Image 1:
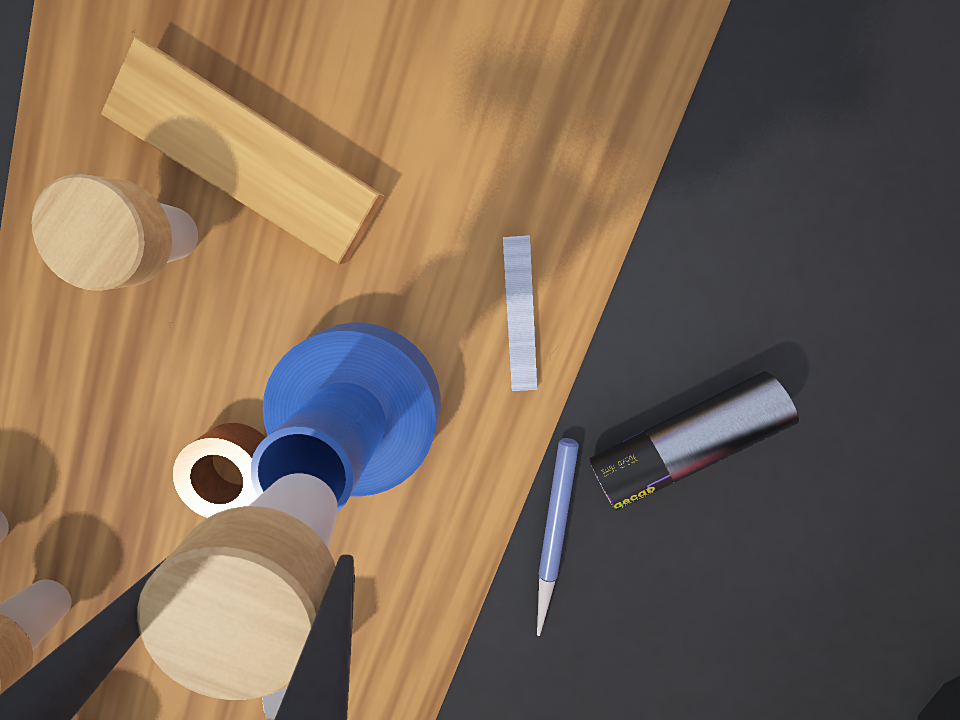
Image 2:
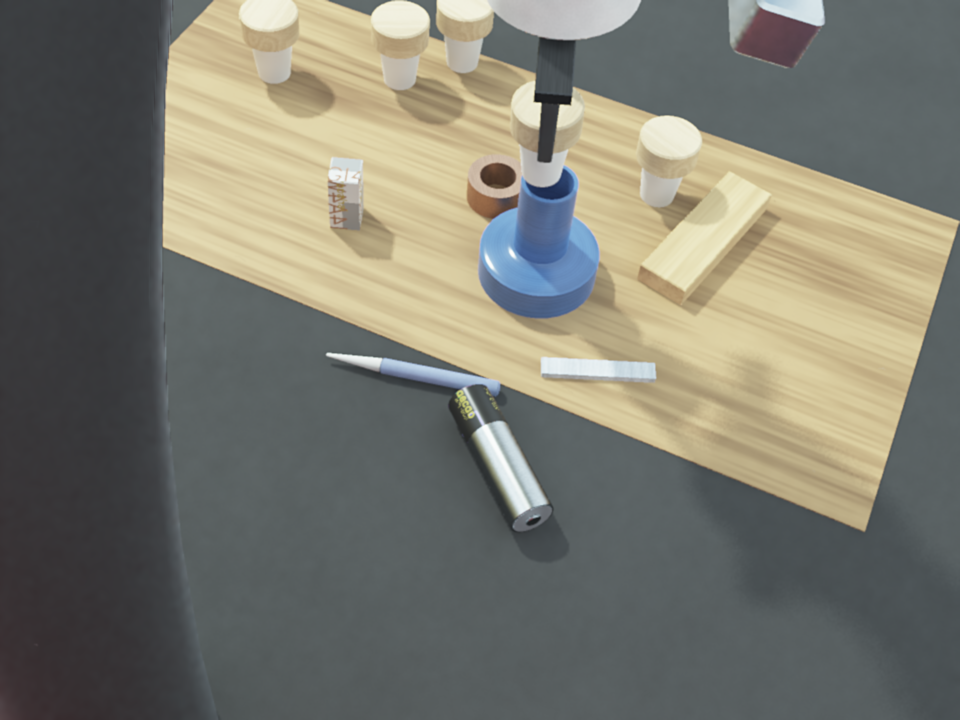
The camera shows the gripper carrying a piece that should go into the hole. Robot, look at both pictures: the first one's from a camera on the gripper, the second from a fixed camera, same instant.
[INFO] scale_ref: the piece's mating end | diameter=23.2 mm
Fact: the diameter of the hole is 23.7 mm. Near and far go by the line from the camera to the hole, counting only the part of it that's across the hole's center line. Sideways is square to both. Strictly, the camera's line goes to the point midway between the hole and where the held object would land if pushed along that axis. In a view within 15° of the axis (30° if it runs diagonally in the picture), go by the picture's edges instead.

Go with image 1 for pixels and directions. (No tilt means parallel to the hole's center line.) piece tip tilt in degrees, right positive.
-2
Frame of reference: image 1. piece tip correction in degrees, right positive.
2
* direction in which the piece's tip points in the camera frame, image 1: [0.00, -0.25, 0.97]
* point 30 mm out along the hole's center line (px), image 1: x=253, y=535
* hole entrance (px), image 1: x=301, y=475
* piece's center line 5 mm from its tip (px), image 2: x=542, y=164
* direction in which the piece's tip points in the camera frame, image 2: [-0.03, 0.57, 0.82]
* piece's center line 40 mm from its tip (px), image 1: x=235, y=615
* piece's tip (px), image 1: x=301, y=506
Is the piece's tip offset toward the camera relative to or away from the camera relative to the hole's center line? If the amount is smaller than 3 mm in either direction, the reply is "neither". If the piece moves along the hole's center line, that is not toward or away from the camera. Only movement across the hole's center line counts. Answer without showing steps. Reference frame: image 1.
neither
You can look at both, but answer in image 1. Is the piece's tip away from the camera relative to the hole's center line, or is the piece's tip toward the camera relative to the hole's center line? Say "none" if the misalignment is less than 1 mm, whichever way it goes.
away
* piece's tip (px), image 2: x=541, y=172
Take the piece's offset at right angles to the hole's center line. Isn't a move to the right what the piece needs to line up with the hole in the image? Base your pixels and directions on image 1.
No
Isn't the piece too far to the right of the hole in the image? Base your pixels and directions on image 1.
Yes
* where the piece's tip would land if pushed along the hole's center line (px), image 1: x=311, y=492
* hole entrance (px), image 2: x=549, y=181
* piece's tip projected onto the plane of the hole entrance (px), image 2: x=539, y=184
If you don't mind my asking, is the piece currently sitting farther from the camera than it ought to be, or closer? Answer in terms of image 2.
closer
